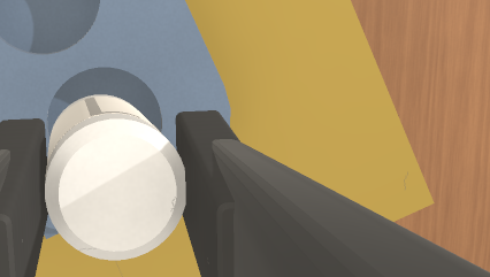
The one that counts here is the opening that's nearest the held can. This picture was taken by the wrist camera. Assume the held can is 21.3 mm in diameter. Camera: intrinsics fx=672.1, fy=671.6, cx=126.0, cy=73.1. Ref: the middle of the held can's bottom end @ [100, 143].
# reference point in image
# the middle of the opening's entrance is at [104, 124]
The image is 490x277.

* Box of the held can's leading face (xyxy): [59, 103, 140, 183]
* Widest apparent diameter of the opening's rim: 115 px
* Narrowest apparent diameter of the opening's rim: 111 px
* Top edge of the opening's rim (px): [104, 67]
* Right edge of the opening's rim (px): [162, 123]
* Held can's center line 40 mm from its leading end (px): [115, 185]
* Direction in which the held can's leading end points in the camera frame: [-0.10, -0.06, 0.99]
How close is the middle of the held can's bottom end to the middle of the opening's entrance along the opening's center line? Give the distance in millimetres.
Unclear when looking along the axis: about 6 to 23 mm. A side view would help.
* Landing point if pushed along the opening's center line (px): [100, 122]
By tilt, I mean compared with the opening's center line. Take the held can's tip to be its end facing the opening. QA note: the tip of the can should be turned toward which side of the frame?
Right
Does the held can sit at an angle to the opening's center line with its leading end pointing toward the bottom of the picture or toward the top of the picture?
Down
